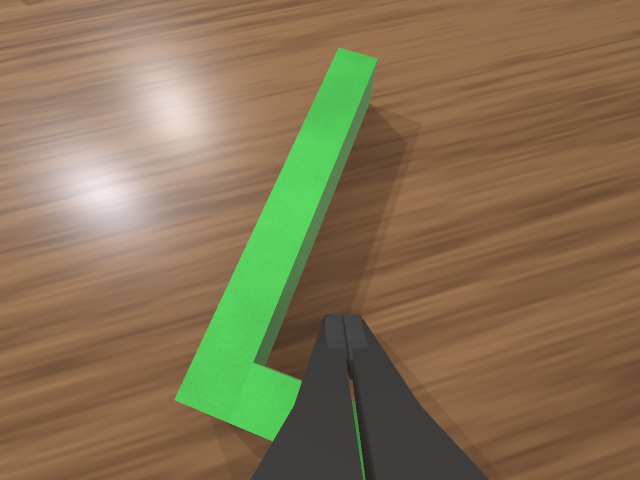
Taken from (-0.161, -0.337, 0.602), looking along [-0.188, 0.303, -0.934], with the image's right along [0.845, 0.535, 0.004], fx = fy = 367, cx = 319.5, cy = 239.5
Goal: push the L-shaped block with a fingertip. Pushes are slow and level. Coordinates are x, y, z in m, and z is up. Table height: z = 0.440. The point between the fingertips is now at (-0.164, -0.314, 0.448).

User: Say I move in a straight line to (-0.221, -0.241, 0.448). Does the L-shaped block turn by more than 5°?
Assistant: Yes

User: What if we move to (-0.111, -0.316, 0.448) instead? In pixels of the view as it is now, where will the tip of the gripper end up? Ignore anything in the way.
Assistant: (457, 404)

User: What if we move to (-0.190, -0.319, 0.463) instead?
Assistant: (280, 293)

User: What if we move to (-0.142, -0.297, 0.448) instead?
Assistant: (408, 317)
